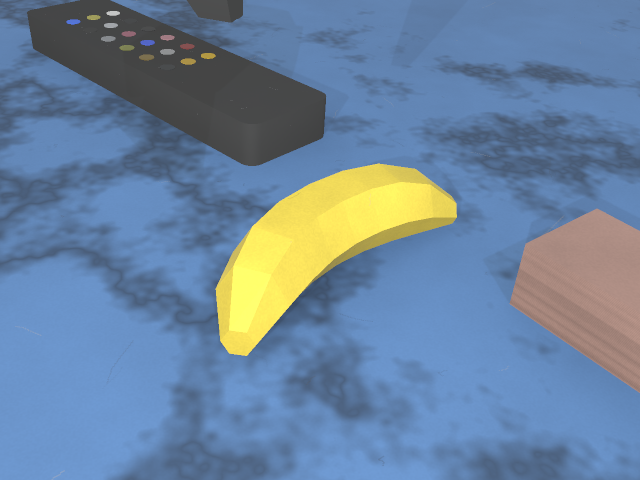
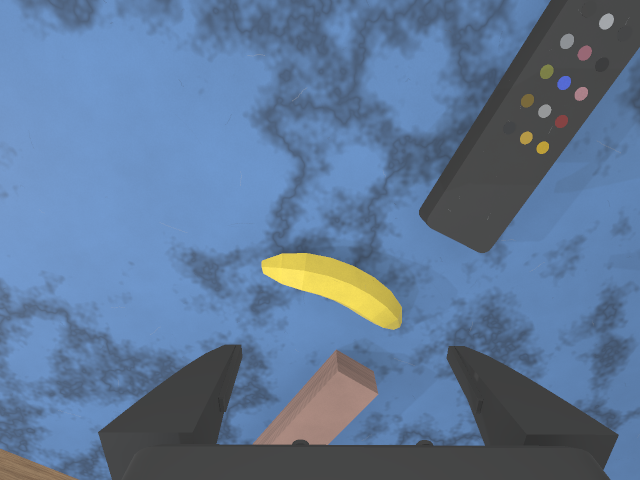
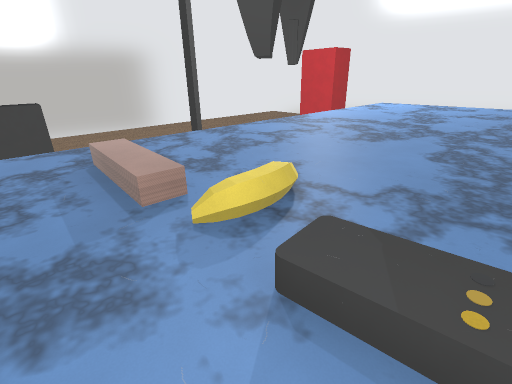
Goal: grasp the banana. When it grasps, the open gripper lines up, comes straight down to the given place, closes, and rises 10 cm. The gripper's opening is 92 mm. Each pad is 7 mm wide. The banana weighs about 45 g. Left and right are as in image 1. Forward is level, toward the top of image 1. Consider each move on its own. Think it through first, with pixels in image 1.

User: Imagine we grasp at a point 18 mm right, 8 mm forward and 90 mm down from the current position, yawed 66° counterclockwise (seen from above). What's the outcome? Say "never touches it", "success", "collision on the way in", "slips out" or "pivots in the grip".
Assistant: Open fingertips: [247, 180] and [450, 287]
Their height above the table: 7 mm
Way in: clear.
The fingers overlap it by 18 mm from their tips.
Width at the pads: 29 mm
Once gripped, the pads press on it head-on.
Weight: about 45 g
Center of mass: [331, 232], 9 mm horizontally from the middle of where it's gripped
The pads can hold that.
Answer: success

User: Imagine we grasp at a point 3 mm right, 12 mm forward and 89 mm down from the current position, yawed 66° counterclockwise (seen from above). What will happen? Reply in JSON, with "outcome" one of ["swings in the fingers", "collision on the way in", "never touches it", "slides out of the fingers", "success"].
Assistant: Open fingertips: [208, 171] and [401, 275]
Their height above the table: 8 mm
Way in: clear.
The fingers overlap it by 18 mm from their tips.
Width at the pads: 29 mm
Once gripped, the pads press on it head-on.
Weight: about 45 g
Center of mass: [331, 232], 4 mm horizontally from the middle of where it's gripped
The pads can hold that.
Answer: {"outcome": "success"}
